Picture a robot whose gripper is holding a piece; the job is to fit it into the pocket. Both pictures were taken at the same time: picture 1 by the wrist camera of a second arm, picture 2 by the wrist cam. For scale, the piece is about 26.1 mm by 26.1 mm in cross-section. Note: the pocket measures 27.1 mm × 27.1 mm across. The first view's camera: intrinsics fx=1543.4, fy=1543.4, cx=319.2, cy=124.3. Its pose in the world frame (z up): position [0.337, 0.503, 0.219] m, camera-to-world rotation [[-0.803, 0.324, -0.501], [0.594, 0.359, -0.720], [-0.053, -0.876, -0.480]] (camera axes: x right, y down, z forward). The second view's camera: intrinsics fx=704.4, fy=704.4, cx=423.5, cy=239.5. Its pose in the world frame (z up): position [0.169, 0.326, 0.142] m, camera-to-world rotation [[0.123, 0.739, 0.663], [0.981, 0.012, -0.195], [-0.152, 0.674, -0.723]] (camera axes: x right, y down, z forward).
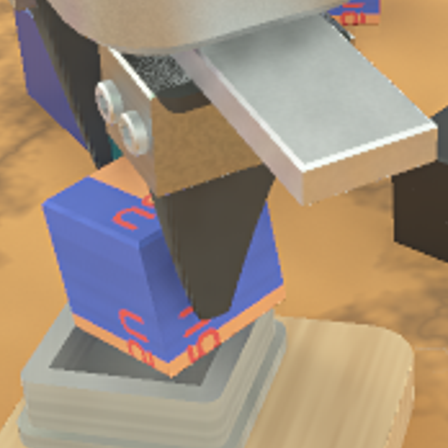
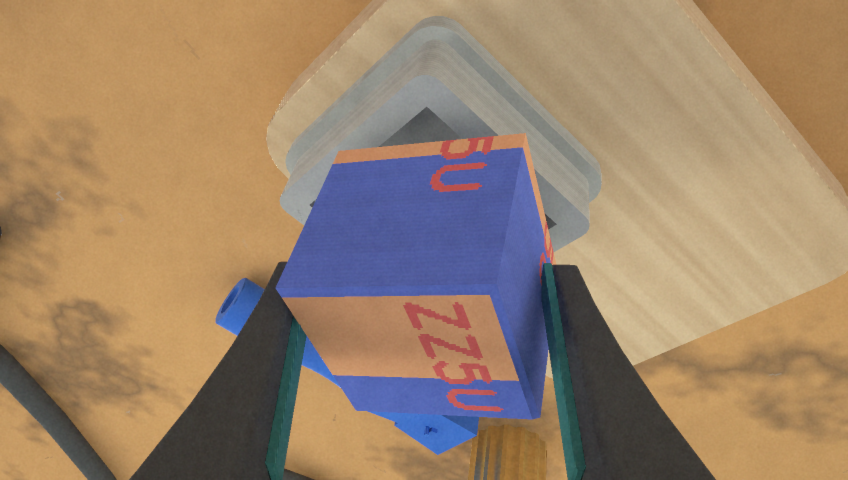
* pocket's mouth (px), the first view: (150, 329)
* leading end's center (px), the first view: (181, 315)
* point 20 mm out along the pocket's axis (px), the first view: (137, 232)
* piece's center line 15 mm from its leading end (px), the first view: (163, 242)
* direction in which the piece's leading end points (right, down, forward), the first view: [0.16, 0.87, 0.46]
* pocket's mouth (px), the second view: (430, 214)
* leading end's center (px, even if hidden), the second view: (453, 209)
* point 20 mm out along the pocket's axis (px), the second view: (408, 312)
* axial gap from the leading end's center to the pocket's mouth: 3.6 mm
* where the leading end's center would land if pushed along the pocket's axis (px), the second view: (456, 194)
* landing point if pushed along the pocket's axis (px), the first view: (183, 331)
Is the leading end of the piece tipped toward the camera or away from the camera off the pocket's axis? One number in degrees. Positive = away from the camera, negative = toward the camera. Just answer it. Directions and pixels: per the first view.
-2
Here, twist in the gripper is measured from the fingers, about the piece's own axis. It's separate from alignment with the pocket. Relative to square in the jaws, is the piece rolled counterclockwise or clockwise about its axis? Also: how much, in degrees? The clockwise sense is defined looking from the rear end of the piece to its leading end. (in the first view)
counterclockwise, 17 degrees
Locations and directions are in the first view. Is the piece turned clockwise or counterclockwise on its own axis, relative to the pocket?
clockwise
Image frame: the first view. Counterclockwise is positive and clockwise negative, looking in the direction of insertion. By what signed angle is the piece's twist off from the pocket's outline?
-31°
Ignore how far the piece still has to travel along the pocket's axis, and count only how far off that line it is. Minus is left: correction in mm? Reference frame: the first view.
-5.6 mm
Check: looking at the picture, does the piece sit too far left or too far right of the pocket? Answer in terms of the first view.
Too far right
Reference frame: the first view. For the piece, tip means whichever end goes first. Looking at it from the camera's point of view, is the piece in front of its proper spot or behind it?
front
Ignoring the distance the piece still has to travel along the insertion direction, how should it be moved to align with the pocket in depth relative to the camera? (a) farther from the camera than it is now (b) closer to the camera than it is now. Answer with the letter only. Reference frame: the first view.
a
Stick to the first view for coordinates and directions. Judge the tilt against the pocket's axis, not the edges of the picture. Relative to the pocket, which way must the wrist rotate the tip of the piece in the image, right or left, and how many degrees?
Left, 6 degrees
